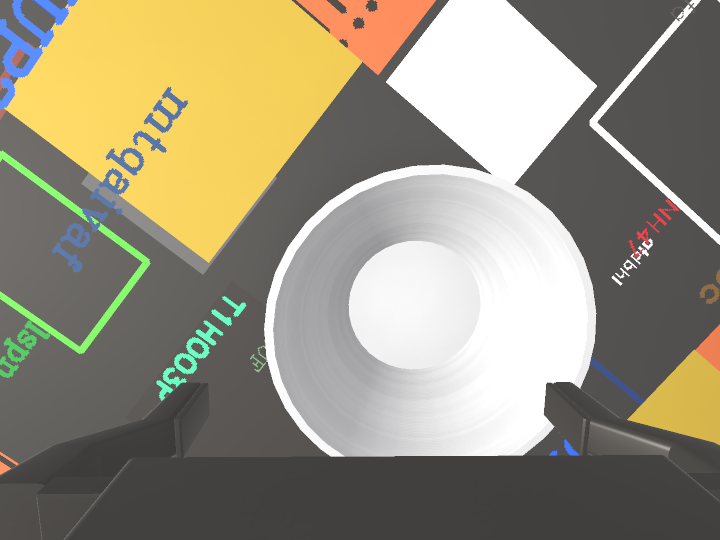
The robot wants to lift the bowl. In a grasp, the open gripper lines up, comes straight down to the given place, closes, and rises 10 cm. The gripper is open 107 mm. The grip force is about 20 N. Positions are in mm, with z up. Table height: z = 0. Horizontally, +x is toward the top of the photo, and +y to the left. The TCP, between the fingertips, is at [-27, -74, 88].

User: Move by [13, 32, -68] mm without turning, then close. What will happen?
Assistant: It swings in the fingers, since they grip too far from its center of mass.
